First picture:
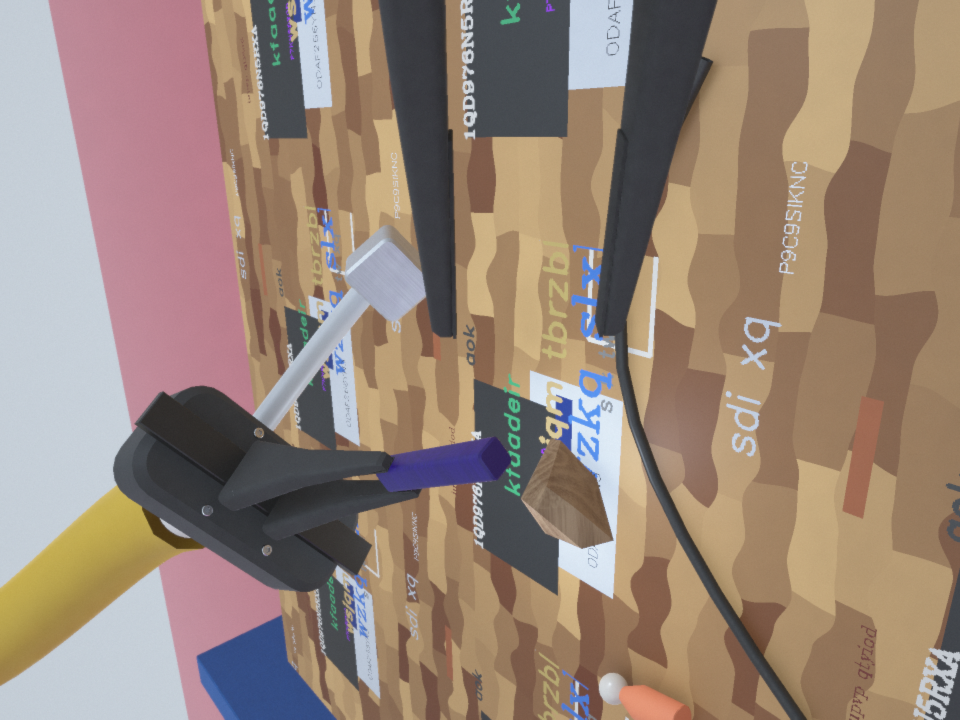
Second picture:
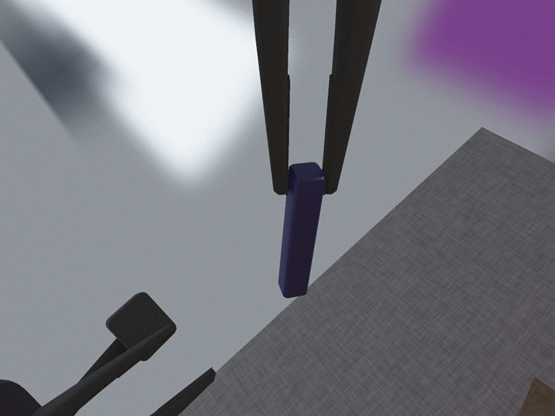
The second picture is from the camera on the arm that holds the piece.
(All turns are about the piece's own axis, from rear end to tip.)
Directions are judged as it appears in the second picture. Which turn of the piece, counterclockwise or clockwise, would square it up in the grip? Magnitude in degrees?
clockwise, 15 degrees
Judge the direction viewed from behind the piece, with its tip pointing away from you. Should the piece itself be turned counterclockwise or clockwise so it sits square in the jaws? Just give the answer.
clockwise
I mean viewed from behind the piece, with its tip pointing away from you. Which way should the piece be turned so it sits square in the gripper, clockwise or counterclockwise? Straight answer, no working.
clockwise
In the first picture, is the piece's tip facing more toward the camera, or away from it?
toward
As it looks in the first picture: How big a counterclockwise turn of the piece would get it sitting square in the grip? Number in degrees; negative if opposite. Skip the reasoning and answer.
15
